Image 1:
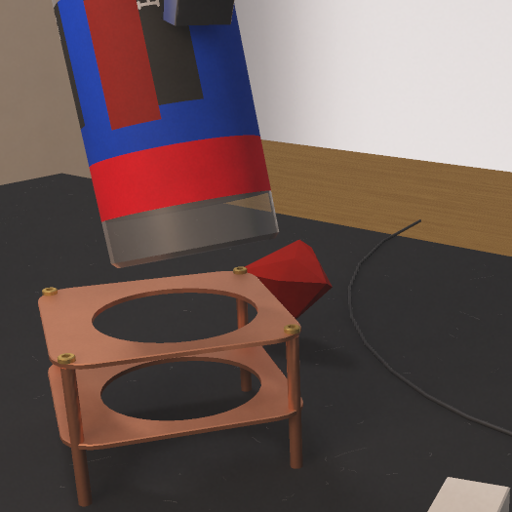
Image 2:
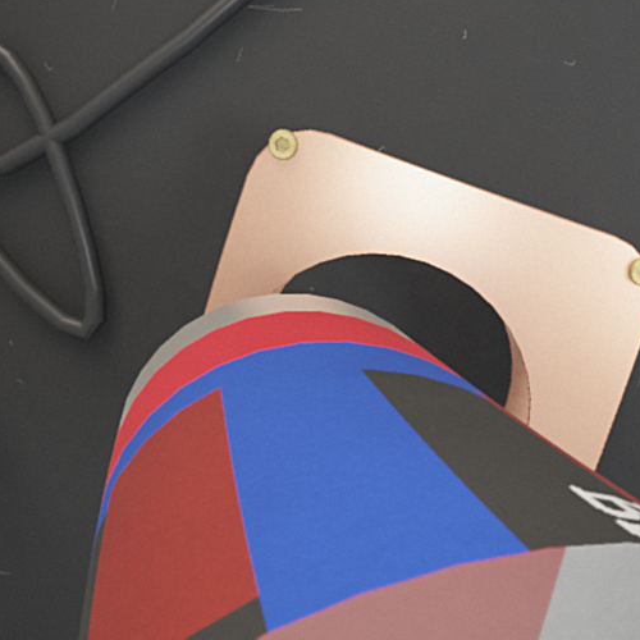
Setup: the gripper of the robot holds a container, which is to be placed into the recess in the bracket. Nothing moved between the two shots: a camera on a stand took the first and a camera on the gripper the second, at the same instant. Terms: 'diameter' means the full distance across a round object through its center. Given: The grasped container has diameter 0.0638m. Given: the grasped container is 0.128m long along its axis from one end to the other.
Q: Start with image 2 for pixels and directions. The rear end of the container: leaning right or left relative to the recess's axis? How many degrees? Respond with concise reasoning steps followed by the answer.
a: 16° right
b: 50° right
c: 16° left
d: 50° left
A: Leading end at (294, 465)
50 mm back along its center line: (358, 615)
If it were straight, that would be at (235, 617)
The difference has a component of 119.2 px right
At about 8.49 px/mm, that's 119.2 / 8.49 = 14.0 mm
Its rear end leans asin(14.0 / 50) = 16° that way, so its leading end points left
Final answer: a
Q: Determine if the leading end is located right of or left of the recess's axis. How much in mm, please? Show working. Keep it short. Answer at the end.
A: Leading end at (294, 465), recess at (379, 404)
Gap along the axis ≈ 27.2 mm
Pushed straight in, it lands at (313, 418)
Its miss has a component of 59.2 px left
Scale that way ≈ 4.71 px/mm
Offset = 59.2 / 4.71 = 12.6 mm
Final answer: Left, 12.6 mm
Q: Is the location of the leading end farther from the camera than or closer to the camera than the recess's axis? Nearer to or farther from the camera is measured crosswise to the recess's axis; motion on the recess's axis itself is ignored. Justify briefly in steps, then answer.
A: Image 2: leading end at (294, 465), recess at (379, 404)
Image 1: leading end at (197, 253), recess at (175, 313)
Let g be the gap along the axis, d the offset away from image 2's camera, and s the offset to the right in image 2
s ≈ -12.6 mm
In image 2 it looks 14.2 mm out along the axis: 0.31 g + 0.94 d + 0.12 s = 14.2
In image 1 it looks 22.1 mm out along the axis: 0.95 g + 0.05 d + 0.32 s = 22.1
Solving: g = 27.1 mm, d = 7.8 mm
Final answer: Farther
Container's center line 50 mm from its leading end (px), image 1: (168, 118)
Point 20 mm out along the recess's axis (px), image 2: (374, 436)
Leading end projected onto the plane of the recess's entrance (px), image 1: (202, 321)
